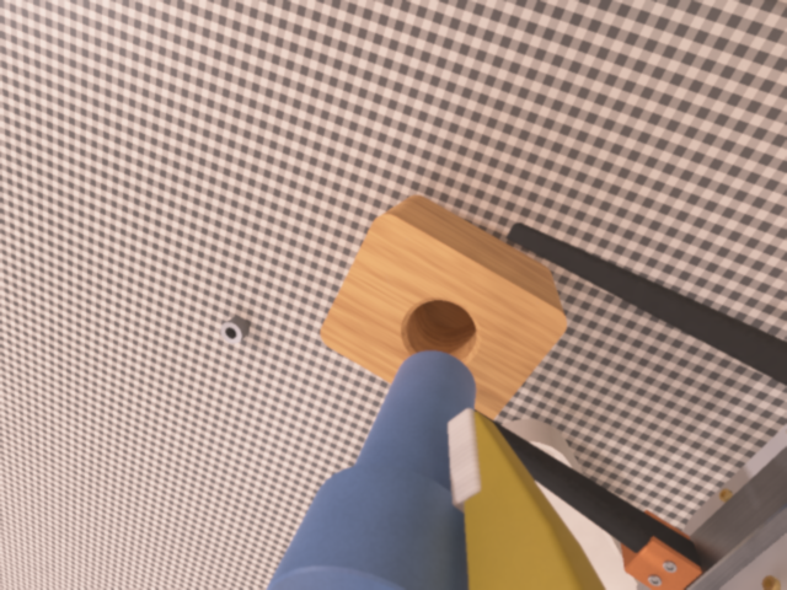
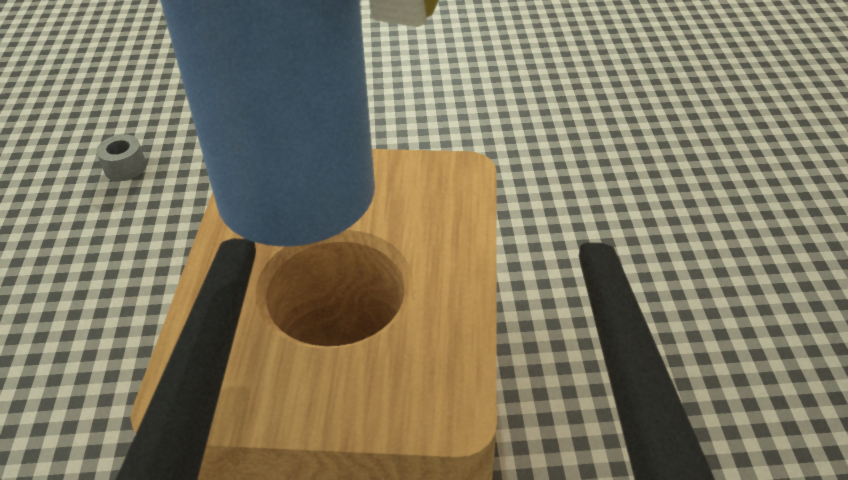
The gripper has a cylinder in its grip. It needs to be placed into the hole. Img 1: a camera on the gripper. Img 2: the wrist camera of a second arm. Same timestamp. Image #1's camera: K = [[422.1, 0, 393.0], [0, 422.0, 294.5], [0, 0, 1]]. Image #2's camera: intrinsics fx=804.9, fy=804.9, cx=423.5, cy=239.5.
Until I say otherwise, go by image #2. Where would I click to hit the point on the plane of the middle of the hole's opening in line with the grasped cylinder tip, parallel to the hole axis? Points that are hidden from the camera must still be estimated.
(315, 301)
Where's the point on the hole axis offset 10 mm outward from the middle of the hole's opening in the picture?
(330, 253)
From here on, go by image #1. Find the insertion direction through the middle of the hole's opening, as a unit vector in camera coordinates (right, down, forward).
[0.24, -0.34, 0.91]
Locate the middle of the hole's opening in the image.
(440, 335)
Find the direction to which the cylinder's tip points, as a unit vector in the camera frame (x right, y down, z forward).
[0.24, -0.34, 0.91]
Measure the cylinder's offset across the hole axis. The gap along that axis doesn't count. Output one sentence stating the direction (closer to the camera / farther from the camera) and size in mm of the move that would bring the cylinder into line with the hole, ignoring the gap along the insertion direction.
Move it 4 mm closer to the camera.
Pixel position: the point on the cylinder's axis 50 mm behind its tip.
(406, 488)
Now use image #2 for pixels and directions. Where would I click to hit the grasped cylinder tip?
(297, 198)
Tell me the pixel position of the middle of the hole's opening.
(334, 284)
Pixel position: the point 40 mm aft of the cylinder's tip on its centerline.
(263, 3)
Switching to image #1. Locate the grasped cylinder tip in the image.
(435, 384)
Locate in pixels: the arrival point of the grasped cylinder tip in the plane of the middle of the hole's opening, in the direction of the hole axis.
(446, 346)
